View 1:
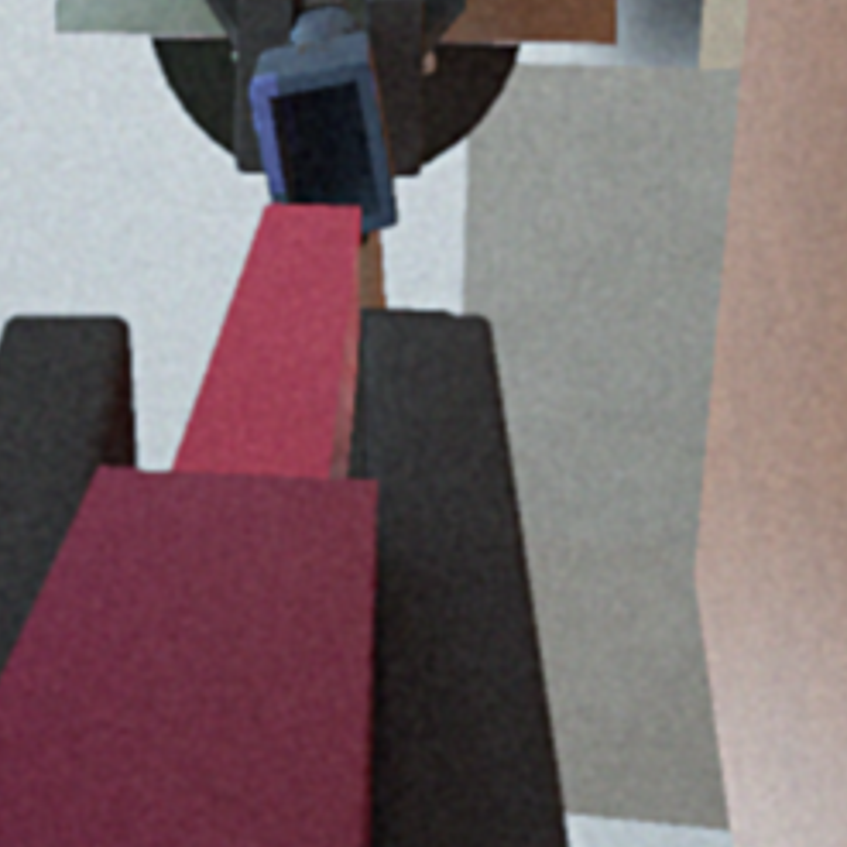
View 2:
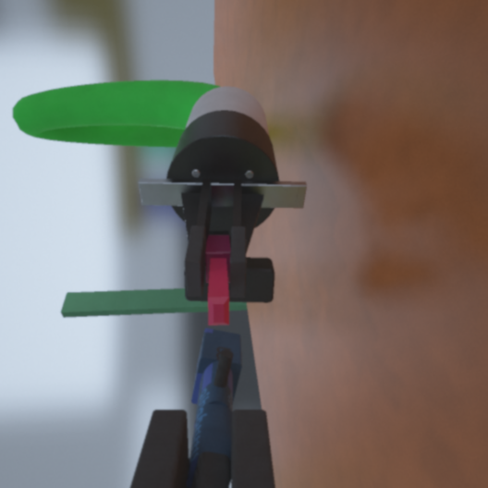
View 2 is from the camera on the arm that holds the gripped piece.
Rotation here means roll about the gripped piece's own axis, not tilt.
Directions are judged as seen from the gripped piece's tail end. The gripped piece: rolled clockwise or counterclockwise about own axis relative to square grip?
clockwise

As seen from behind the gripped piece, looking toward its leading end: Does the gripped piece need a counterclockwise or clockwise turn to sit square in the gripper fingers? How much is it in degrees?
counterclockwise, 11.8 deg
